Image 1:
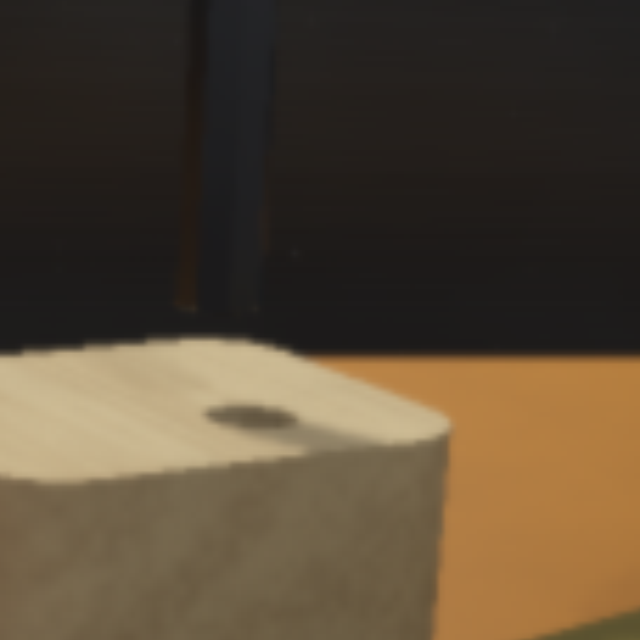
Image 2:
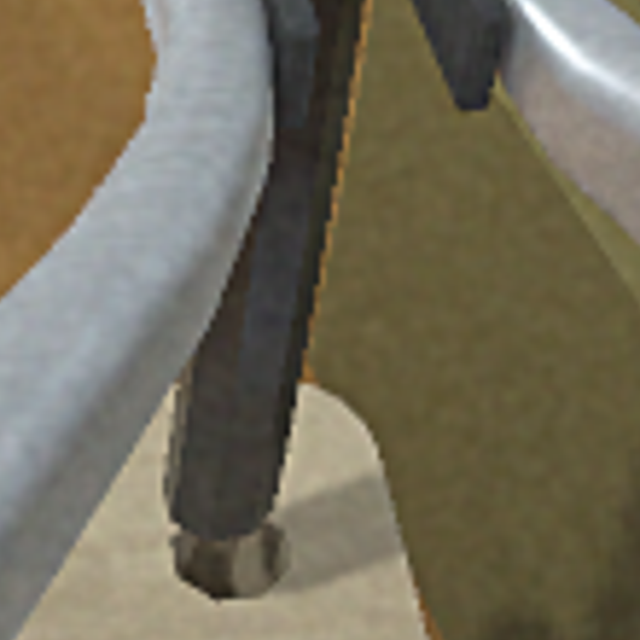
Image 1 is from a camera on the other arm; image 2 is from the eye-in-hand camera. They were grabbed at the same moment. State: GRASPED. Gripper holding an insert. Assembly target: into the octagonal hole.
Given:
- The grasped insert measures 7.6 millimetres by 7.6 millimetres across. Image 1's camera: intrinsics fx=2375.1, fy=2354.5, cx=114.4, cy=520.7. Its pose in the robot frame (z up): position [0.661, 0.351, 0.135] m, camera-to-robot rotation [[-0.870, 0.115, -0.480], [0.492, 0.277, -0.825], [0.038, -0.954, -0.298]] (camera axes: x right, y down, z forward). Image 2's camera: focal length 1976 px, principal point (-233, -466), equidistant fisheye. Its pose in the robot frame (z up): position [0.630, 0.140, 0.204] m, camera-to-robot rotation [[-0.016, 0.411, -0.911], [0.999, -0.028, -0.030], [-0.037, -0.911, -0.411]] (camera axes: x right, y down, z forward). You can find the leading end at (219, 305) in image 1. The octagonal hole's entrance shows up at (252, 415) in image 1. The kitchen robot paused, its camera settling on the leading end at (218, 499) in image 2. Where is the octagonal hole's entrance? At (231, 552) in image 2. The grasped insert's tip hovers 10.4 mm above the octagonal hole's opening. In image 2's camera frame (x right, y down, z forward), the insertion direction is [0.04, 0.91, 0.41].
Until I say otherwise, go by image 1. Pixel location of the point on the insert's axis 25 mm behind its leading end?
(232, 37)
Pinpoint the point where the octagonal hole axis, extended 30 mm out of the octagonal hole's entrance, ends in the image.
(270, 99)
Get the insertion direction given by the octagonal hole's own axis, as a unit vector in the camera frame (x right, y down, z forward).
[-0.04, 0.95, 0.30]
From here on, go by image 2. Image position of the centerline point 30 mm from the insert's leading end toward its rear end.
(265, 204)
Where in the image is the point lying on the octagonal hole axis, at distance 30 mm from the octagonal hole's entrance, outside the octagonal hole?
(283, 286)
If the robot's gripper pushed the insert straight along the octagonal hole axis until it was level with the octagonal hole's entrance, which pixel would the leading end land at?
(202, 581)
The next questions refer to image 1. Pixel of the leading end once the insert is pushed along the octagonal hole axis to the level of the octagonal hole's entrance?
(214, 411)
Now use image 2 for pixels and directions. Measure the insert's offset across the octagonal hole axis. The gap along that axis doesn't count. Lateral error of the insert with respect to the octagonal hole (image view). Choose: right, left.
Left
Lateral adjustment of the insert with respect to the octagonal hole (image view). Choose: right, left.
Right
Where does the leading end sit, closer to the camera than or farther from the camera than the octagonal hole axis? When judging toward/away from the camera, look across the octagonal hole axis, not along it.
closer
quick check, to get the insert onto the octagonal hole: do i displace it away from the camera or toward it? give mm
away from the camera, 3 mm
